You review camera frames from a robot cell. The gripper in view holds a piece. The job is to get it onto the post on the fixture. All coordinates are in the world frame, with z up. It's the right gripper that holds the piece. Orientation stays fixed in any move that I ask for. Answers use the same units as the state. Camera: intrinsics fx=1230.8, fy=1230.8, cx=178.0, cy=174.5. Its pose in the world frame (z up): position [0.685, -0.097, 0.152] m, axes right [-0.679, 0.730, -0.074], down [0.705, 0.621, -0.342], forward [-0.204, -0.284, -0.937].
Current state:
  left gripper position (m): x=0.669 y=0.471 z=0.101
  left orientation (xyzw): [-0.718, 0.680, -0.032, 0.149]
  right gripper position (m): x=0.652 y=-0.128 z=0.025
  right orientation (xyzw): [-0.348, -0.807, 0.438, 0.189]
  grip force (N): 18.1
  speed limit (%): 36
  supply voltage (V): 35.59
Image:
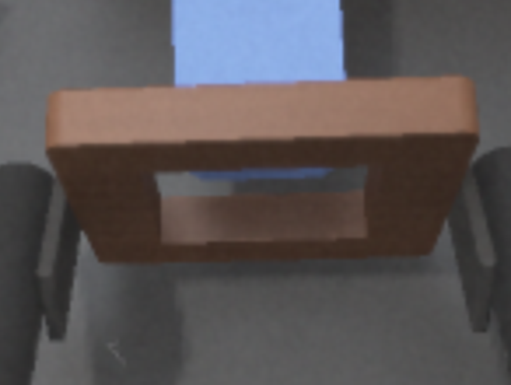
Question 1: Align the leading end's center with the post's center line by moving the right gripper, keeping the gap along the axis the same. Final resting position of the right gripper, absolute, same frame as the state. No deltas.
x=0.652 y=-0.128 z=0.025

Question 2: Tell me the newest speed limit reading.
36%
